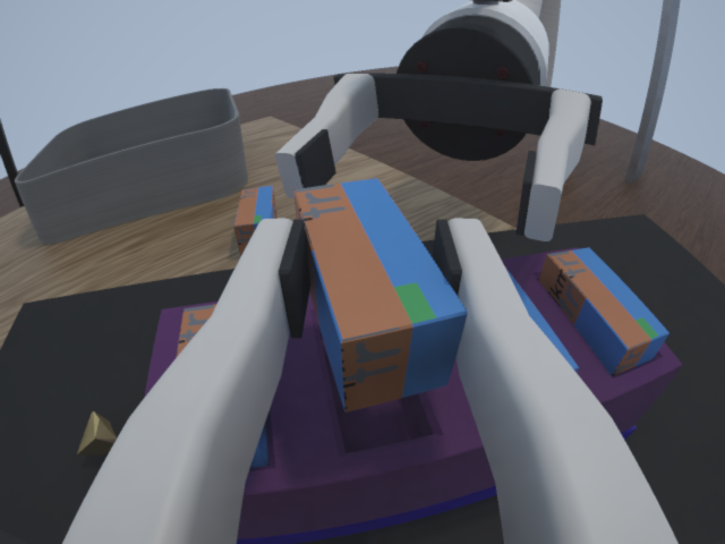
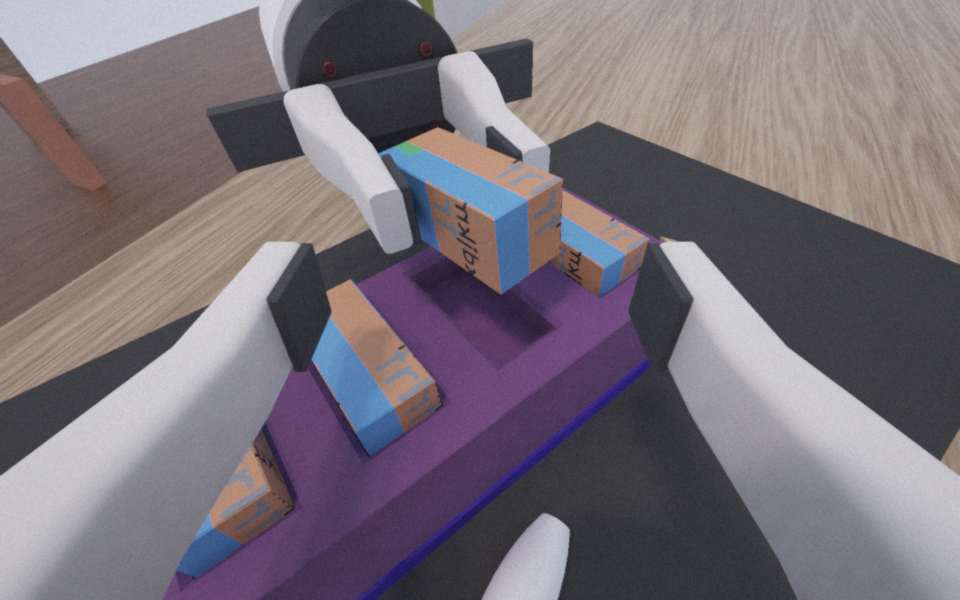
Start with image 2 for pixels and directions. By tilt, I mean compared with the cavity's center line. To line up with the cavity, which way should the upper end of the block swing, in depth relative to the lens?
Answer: Toward the lens
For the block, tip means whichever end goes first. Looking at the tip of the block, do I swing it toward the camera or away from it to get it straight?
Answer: Away
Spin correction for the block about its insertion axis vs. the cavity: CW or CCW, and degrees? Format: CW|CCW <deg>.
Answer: CW 4
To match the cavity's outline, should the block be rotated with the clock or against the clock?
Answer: with
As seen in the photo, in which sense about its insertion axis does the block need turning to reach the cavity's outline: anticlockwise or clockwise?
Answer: clockwise
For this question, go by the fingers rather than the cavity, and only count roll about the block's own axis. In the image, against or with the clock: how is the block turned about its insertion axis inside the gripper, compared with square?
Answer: against the clock
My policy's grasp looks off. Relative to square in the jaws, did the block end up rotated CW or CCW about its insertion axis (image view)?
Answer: CCW
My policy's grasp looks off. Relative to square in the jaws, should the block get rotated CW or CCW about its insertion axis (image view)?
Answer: CW
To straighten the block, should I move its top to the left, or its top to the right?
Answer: Top to the right
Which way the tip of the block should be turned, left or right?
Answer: It should be turned to the left.
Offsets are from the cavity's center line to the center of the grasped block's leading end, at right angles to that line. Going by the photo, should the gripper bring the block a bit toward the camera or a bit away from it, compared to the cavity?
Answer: A bit toward the camera, 2.6 mm.
